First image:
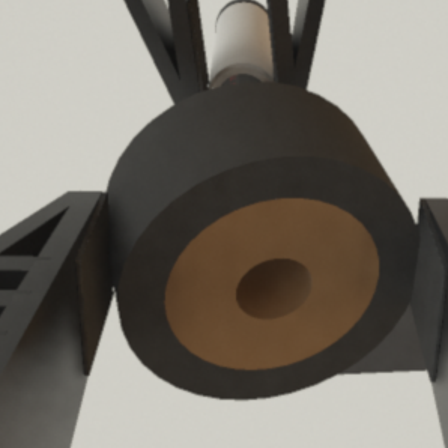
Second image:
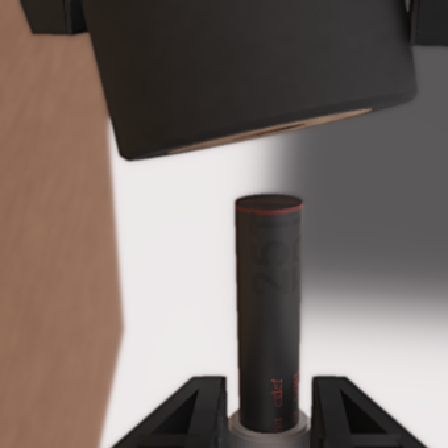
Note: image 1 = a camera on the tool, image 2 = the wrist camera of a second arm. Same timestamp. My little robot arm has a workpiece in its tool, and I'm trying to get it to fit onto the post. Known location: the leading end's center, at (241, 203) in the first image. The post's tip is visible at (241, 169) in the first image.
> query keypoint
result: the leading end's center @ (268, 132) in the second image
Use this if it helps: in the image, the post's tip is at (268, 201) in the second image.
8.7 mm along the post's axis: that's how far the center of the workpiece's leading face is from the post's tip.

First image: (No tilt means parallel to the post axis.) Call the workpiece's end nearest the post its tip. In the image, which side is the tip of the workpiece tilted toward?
Left

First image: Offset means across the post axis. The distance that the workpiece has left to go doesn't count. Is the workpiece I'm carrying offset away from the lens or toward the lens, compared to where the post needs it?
It's offset away from the lens.

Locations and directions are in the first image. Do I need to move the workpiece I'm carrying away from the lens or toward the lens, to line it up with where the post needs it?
I need to move it toward the lens.

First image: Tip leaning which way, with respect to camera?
Toward the camera.

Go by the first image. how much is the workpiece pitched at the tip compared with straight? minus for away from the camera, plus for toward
+9.7°
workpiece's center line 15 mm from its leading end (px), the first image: (266, 267)
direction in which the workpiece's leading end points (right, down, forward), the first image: [-0.23, -0.57, 0.79]
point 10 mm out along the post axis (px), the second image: (268, 123)
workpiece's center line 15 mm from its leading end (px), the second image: (244, 9)
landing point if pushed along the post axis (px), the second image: (268, 198)
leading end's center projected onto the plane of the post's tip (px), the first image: (242, 178)

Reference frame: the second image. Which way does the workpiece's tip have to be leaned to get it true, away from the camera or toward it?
Away

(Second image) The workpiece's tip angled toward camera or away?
toward
